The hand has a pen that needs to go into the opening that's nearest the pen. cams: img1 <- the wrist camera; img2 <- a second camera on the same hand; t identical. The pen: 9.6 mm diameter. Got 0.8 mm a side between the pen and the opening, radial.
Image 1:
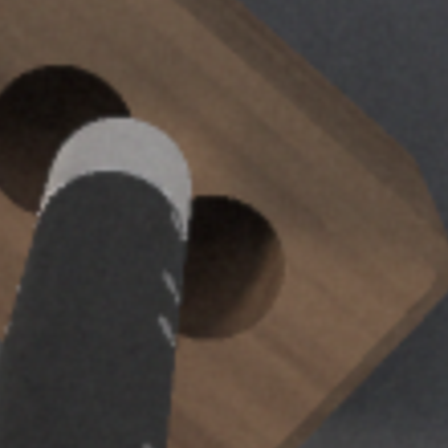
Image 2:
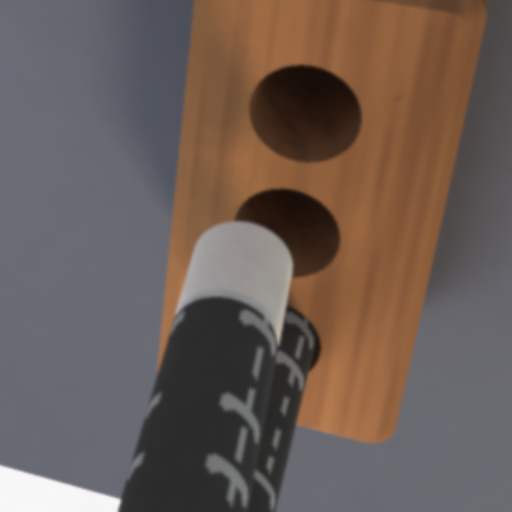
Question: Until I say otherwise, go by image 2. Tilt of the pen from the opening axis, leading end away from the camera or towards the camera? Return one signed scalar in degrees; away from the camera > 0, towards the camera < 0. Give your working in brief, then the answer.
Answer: If it were straight, the pen would be seen about 36° from end-on
It's seen about 37° from end-on
Its rear end leans 37 - 36 = 1° away from the camera, so its leading end points towards the camera
Answer: -1

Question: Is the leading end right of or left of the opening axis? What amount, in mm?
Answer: left, 3.3 mm

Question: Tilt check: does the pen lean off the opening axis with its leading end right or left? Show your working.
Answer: Leading end at [244, 256]
30 mm back along its center line: [190, 478]
If it were straight, that would be at [171, 466]
The difference has a component of 21.4 px right
At about 12.94 px/mm, that's 21.4 / 12.94 = 1.7 mm
Its rear end leans asin(1.7 / 30) = 3° that way, so its leading end points left
Answer: left

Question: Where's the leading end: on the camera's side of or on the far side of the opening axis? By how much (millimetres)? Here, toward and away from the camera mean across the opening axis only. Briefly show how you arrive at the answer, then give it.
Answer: Image 2: leading end at [244, 256], opening at [286, 233]
Image 1: leading end at [120, 184], opening at [59, 143]
Let g be the gap along the axis, d the offset away from image 2's camera, and s the offset to the right in image 2
s ≈ -3.3 mm
In image 2 it looks 3.4 mm out along the axis: 0.57 g + 0.82 d + 0.02 s = 3.4
In image 1 it looks 2.2 mm out along the axis: 0.26 g - 0.64 d + 0.73 s = 2.2
Solving: g = 10.4 mm, d = -3.0 mm
Answer: camera's side, 3.0 mm
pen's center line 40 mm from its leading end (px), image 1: [77, 419]
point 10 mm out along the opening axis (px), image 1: [54, 182]
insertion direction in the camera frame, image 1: [0.04, -0.51, 0.86]
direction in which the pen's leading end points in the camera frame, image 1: [0.09, -0.52, 0.85]
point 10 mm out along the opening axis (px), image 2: [269, 288]
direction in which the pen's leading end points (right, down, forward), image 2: [0.29, -0.48, 0.83]
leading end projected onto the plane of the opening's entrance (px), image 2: [263, 200]
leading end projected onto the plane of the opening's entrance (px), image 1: [121, 143]
